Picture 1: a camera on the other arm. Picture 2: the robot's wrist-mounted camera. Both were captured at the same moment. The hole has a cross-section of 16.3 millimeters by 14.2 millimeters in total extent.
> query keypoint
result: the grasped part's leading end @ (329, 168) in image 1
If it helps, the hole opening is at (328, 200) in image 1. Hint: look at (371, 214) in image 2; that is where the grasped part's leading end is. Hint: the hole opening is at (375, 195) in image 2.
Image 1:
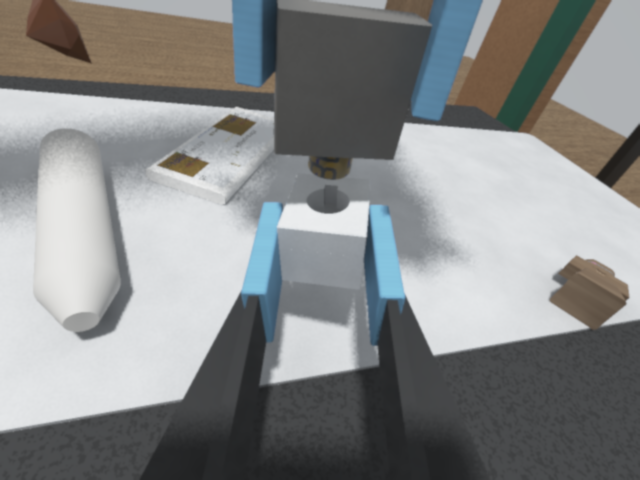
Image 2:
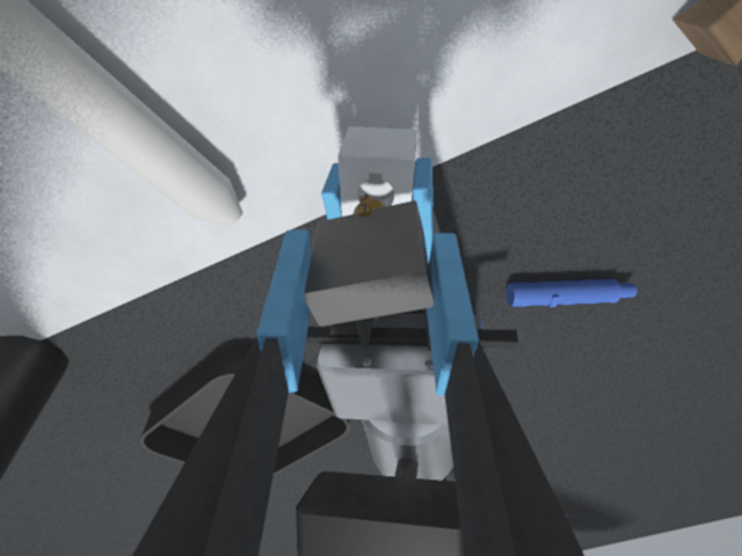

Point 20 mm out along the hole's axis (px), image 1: (329, 144)
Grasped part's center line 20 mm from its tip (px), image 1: (339, 103)
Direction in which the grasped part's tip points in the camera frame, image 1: [-0.12, 0.74, 0.66]
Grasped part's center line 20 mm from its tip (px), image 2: (370, 250)
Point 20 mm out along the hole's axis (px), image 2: (368, 227)
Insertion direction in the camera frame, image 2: [0.13, -0.67, 0.73]
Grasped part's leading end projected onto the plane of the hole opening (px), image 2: (375, 195)
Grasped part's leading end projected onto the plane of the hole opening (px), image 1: (328, 200)
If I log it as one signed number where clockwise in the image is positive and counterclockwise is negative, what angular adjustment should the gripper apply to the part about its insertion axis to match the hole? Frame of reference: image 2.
15°
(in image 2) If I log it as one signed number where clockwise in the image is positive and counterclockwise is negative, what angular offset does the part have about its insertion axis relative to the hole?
-15°
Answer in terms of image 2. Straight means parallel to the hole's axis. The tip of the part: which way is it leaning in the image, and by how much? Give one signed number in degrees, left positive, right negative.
6°
